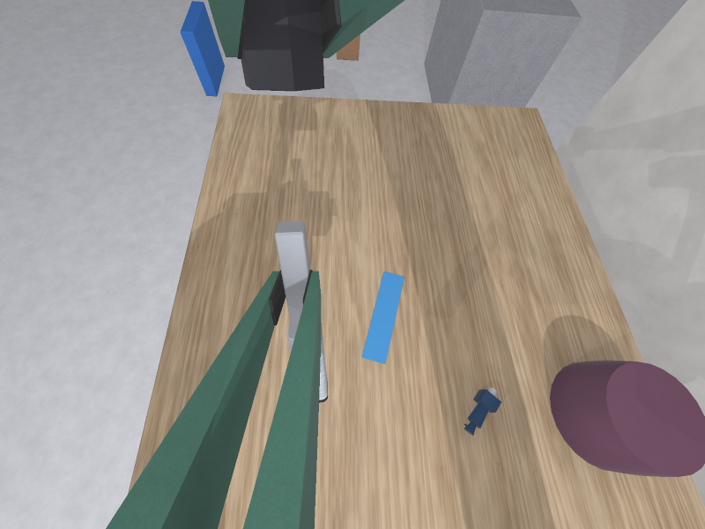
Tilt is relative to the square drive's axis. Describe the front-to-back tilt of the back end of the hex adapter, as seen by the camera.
Leaning toward the camera
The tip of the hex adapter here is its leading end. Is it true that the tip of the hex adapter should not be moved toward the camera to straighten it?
No
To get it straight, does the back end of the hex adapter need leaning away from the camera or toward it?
Away from the camera
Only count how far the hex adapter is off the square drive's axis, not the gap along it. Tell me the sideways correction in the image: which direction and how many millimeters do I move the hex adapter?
Left, 4.9 mm
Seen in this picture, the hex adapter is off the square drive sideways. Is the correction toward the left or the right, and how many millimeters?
Toward the left, 4.9 mm
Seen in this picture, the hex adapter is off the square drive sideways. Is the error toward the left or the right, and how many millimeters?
Toward the right, 4.9 mm
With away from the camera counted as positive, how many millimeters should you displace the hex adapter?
10.8 mm
